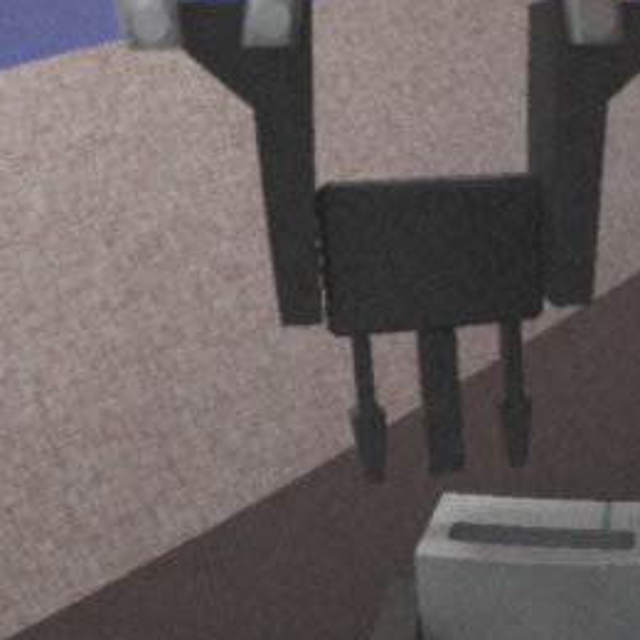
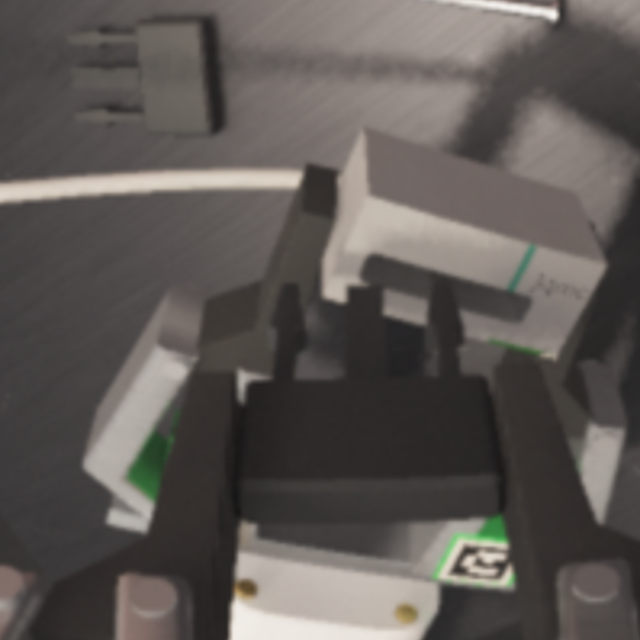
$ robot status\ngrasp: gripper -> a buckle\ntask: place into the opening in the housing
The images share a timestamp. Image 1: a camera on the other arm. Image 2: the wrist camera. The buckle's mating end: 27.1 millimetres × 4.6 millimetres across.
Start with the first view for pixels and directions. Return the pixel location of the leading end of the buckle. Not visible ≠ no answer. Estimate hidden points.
(445, 469)
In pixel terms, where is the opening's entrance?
(541, 536)
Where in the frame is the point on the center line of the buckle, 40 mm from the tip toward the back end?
(429, 208)
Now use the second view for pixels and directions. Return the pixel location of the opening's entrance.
(446, 289)
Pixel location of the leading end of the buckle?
(365, 295)
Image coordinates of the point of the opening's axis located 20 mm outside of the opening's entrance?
(460, 366)
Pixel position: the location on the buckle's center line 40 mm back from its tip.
(368, 484)
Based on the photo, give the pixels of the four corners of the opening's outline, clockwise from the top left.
(368, 250), (535, 297), (520, 325), (355, 280)
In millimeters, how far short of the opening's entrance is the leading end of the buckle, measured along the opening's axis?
10.2 mm
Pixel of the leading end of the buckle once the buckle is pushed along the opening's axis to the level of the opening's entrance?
(363, 258)
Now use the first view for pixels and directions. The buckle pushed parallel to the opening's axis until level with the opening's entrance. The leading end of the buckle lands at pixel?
(449, 526)
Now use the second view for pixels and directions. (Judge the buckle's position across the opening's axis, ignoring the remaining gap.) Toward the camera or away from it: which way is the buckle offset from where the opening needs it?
Toward
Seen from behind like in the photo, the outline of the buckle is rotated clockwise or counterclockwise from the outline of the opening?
counterclockwise
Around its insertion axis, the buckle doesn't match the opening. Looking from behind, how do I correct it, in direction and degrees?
Clockwise by 22°
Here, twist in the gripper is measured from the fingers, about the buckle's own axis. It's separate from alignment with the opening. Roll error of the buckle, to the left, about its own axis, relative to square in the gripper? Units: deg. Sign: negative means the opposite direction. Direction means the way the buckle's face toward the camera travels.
0
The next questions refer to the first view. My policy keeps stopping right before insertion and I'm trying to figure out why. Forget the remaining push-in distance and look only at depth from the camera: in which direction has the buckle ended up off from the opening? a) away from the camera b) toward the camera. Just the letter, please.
a
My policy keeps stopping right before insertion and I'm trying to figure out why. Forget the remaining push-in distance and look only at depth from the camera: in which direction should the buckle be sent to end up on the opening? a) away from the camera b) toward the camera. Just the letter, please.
b
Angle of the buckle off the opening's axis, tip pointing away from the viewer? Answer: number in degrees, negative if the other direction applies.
0
